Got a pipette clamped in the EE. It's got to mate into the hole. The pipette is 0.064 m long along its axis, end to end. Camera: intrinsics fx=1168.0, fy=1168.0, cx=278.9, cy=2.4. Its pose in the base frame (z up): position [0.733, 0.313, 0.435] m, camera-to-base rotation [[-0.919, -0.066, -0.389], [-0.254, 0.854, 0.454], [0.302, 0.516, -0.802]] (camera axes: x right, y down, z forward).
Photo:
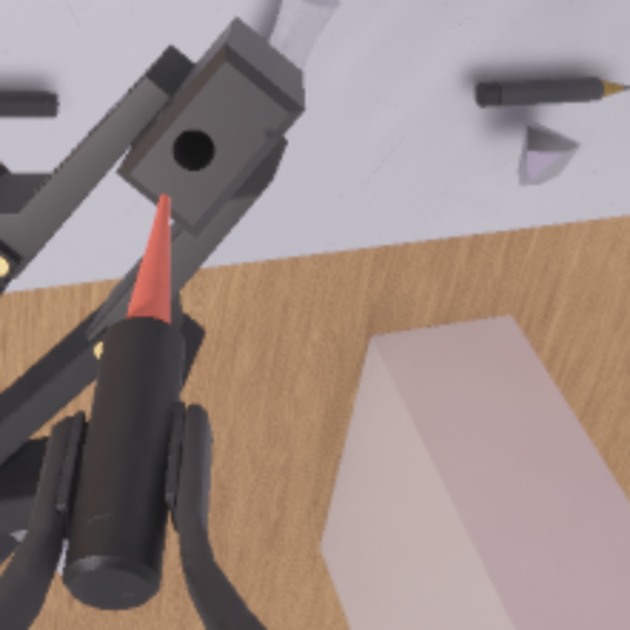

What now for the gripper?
Tilt the pipette's tail end 31 degrees toward the top of the picture, pivoting on its leading end. Shift the pipette 2.5 mm to the right and 1.5 mm toward the top of the picture. Then guide it straight in.
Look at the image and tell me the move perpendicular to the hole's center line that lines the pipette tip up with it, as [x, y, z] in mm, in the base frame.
[-2.1, -2.0, 0.1]
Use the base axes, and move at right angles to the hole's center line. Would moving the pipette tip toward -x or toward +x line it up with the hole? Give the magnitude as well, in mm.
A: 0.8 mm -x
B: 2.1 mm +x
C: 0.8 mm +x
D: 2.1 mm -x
D
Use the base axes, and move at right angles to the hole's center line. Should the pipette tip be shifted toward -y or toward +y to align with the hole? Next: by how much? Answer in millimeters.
-y, 2.0 mm
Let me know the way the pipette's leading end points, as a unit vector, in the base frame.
[-0.29, -0.14, -0.94]
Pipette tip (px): (164, 197)
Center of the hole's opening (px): (193, 150)
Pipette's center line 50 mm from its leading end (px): (125, 481)
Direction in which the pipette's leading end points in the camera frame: [0.02, -0.59, 0.81]
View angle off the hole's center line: 14 degrees
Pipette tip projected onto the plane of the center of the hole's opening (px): (180, 158)
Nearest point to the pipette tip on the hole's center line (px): (179, 188)
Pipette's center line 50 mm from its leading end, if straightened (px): (120, 307)
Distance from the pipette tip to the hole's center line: 2.9 mm
